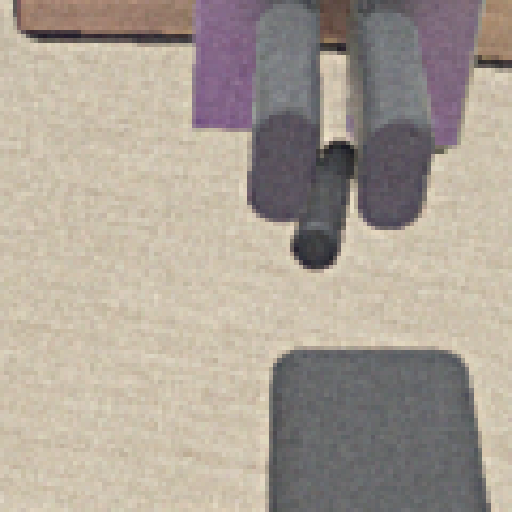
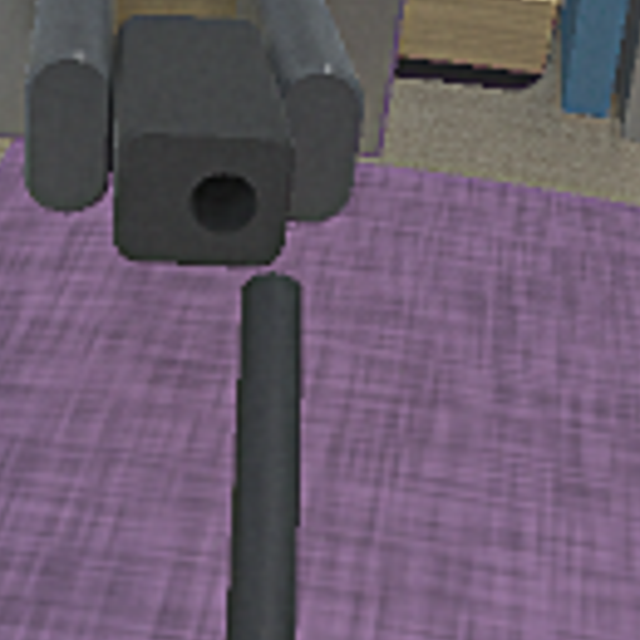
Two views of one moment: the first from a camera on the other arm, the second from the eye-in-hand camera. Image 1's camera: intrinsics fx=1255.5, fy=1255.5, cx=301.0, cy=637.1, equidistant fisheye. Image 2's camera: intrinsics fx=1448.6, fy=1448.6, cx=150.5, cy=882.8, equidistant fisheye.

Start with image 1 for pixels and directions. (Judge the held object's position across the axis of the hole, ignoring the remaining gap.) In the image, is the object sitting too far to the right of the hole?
No
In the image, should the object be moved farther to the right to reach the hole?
Yes
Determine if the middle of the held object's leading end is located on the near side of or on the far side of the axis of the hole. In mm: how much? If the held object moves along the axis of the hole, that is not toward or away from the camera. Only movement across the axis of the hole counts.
3 mm to the near side
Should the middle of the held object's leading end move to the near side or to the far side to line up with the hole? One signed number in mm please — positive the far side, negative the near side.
3
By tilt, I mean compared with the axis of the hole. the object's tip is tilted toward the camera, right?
yes
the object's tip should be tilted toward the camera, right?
no
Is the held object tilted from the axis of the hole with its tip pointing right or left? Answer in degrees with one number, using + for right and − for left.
-3
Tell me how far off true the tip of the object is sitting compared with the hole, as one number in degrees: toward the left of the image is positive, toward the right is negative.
3°
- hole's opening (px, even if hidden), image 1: [345, 413]
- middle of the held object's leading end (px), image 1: [315, 247]
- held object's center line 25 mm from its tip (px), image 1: [326, 205]
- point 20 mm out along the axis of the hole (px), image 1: [340, 294]
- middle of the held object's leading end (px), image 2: [272, 287]
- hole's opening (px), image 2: [223, 203]
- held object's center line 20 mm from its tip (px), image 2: [267, 463]
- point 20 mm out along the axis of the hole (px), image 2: [236, 291]
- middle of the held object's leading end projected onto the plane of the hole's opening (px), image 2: [251, 179]
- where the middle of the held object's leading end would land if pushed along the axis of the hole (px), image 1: [317, 388]
